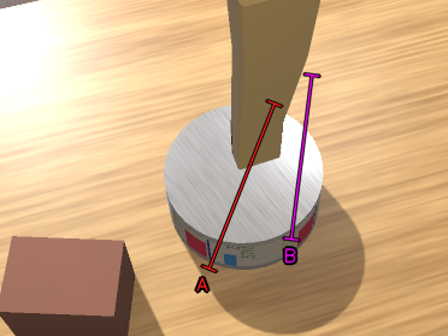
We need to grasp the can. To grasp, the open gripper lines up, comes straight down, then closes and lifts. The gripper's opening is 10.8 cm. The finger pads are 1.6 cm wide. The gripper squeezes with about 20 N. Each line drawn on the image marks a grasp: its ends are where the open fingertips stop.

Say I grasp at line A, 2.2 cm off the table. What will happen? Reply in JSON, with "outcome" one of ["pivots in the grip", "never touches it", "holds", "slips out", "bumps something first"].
{"outcome": "holds"}
